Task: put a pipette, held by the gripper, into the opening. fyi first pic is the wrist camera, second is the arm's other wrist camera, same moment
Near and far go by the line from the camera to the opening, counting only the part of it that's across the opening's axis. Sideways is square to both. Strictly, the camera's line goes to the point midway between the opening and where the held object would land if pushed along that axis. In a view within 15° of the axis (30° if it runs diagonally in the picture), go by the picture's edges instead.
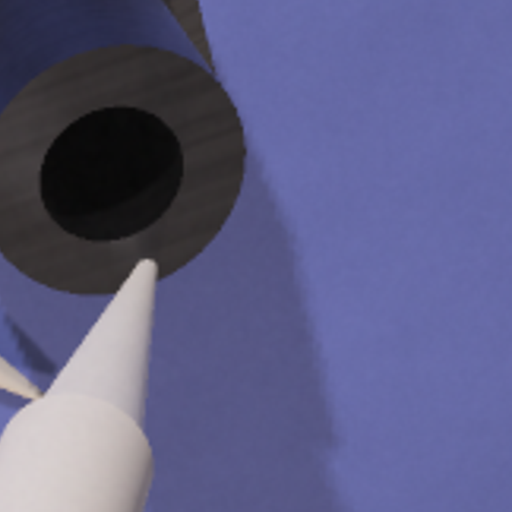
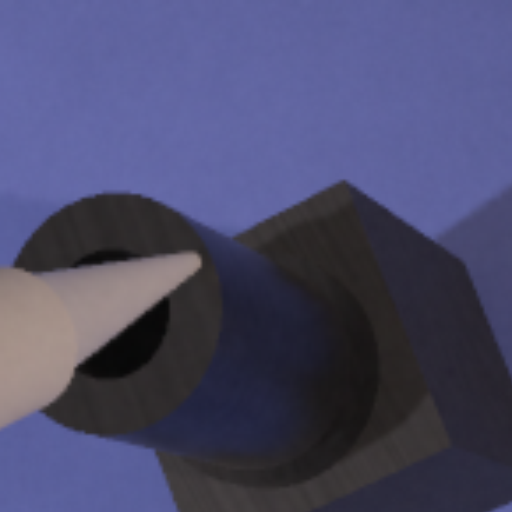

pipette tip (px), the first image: (147, 269)
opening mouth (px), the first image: (111, 175)
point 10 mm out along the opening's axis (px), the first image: (130, 214)
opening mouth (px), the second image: (109, 314)
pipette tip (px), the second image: (191, 261)
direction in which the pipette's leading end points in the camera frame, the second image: [0.29, -0.34, 0.90]
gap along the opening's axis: 0.5 mm
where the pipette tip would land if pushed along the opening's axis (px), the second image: (193, 262)
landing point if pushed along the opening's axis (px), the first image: (145, 267)

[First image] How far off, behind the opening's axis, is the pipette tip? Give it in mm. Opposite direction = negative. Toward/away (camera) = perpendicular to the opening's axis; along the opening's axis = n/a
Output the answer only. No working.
11.5

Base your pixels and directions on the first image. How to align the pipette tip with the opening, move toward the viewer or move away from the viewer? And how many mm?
toward, 11.5 mm

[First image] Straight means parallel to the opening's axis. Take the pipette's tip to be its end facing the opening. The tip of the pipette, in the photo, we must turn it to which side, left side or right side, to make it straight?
left

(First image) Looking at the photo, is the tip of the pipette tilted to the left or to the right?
To the right.

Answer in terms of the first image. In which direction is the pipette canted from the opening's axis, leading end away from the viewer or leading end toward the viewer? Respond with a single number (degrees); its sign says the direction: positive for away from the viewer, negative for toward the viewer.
11

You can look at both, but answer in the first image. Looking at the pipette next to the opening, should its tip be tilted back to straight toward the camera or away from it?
Its tip should be tilted back toward the camera.

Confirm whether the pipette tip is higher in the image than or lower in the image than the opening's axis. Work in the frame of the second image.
higher

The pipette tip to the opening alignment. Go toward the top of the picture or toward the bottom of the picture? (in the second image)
down
